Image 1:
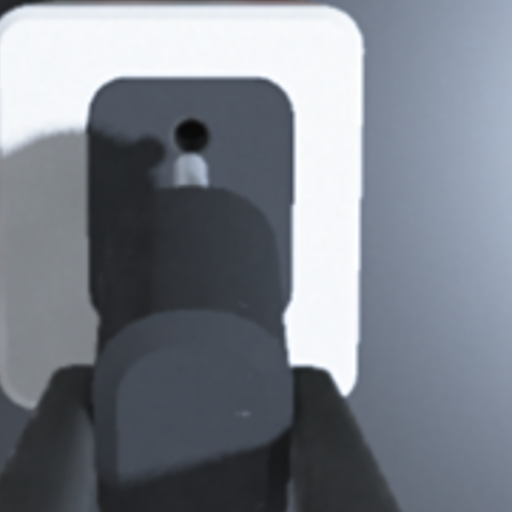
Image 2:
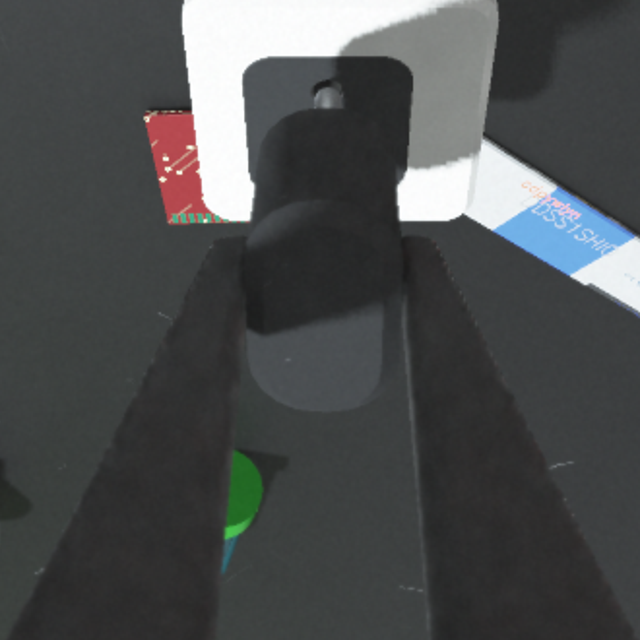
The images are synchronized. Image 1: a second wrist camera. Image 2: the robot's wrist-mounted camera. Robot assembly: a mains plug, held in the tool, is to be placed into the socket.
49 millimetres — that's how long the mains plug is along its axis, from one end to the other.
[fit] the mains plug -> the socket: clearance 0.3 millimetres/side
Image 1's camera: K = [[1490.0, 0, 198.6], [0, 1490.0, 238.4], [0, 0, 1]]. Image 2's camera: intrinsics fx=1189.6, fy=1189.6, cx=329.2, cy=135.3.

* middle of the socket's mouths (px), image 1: (191, 204)
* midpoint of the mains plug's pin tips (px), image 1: (189, 230)
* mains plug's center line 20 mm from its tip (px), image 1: (191, 311)
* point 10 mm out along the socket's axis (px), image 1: (190, 216)
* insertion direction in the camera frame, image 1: [0.00, -0.18, 0.98]
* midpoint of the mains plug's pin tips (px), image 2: (328, 148)
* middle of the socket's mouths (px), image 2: (327, 129)
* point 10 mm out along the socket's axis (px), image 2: (327, 173)
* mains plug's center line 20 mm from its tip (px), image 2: (326, 209)
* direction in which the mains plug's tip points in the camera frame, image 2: [0.01, -0.46, 0.89]
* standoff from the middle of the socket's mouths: 6.5 mm
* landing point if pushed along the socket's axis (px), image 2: (328, 120)
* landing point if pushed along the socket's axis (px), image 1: (190, 222)
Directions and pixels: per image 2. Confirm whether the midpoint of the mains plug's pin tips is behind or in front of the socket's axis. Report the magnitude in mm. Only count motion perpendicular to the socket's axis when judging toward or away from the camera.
in front, 2.4 mm
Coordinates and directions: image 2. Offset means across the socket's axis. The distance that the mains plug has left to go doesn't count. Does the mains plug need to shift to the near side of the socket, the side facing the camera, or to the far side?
far
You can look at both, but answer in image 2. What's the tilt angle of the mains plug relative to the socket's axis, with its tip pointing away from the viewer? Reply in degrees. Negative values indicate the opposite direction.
20
